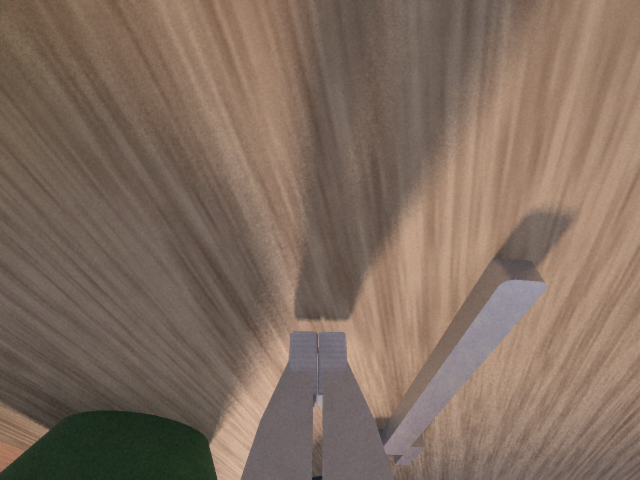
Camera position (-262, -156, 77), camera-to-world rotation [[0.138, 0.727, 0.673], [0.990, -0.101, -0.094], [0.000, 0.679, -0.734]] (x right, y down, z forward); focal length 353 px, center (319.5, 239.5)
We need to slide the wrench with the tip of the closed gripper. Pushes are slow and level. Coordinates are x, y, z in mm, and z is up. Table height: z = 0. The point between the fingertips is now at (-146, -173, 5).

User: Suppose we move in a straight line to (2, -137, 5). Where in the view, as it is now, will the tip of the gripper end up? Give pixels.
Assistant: (404, 457)

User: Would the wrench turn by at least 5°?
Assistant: Yes
